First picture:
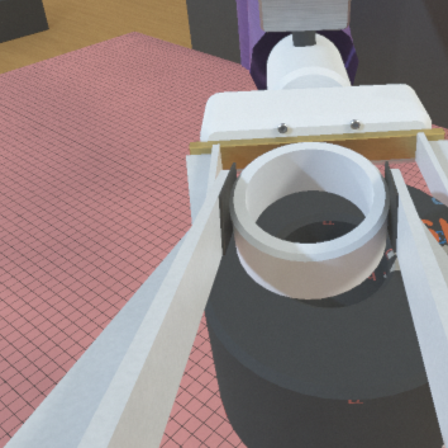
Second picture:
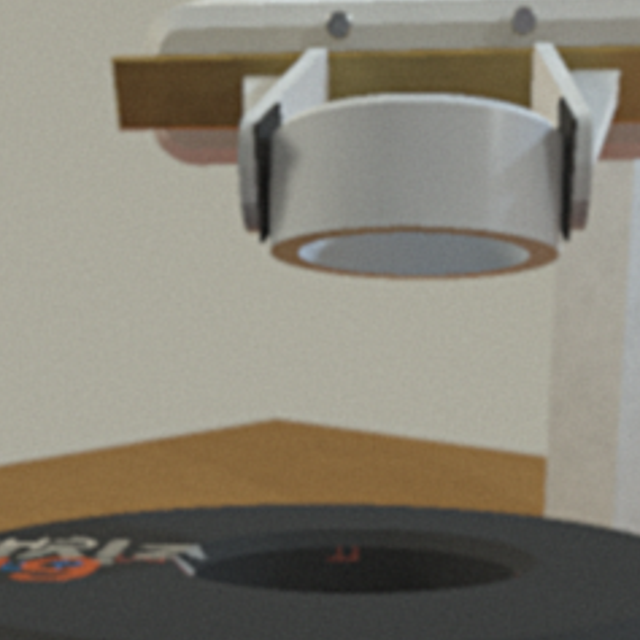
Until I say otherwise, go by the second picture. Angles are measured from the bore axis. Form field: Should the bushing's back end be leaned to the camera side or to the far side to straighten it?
The back end should be leaned 7° to the camera side.
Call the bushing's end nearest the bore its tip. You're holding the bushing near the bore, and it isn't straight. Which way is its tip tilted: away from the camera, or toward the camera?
toward
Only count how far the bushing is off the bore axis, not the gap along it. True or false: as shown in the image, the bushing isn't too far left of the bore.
True
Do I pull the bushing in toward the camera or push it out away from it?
Pull it in toward the camera, 25 mm.
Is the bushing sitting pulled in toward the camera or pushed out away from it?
Pushed out away from the camera, 25 mm.
